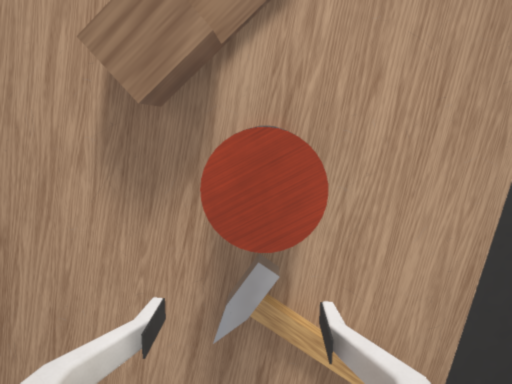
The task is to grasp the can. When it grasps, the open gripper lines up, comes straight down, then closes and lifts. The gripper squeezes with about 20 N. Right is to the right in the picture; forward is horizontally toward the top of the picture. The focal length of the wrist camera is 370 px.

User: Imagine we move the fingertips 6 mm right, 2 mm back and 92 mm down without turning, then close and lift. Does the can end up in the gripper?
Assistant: No.

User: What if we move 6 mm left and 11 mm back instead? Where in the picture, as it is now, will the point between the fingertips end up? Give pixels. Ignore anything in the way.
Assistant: (228, 333)

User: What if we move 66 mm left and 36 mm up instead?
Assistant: (36, 361)

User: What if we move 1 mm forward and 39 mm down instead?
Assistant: (247, 271)

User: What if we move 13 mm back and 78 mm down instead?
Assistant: (250, 267)
